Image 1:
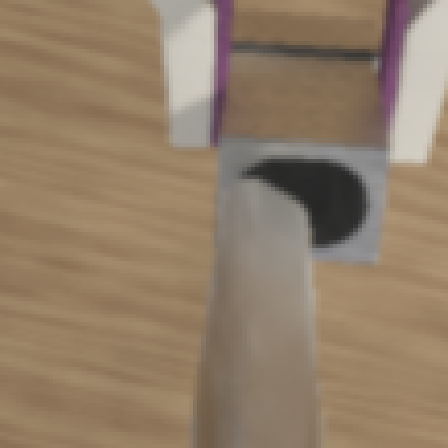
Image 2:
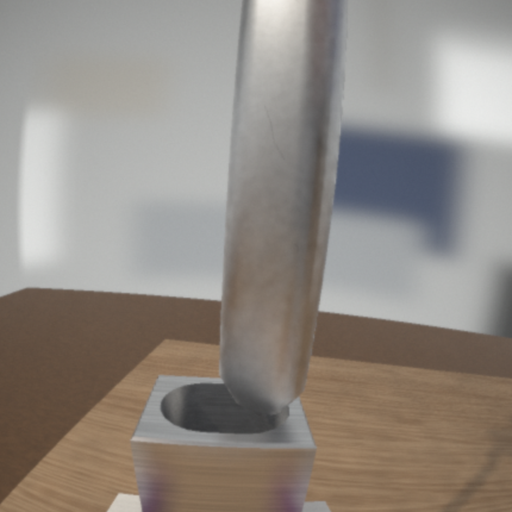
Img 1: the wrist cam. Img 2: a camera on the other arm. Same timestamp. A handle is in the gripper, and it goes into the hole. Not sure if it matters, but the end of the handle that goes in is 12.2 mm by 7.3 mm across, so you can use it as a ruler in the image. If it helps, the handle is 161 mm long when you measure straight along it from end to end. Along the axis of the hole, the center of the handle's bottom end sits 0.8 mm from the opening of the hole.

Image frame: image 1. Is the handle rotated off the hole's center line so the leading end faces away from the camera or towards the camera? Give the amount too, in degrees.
6.2° away
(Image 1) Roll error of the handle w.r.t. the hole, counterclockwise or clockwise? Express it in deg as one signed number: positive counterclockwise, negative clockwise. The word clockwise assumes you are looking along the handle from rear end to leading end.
-27.8
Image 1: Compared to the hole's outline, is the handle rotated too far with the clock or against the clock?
with
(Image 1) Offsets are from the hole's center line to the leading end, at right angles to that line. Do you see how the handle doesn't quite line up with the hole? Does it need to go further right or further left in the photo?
It needs to go further right.
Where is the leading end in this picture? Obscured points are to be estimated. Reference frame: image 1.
(265, 203)
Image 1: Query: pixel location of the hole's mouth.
(301, 203)
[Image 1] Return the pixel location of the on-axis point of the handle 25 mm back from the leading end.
(262, 275)
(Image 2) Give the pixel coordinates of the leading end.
(259, 401)
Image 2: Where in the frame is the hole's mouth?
(225, 405)
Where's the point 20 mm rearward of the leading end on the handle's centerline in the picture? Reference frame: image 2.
(273, 260)
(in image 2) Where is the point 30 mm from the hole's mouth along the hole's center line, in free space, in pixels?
(237, 180)
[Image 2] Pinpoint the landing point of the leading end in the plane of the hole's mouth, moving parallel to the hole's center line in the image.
(258, 406)
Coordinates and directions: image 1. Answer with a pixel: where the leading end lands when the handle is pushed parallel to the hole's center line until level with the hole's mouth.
(265, 201)
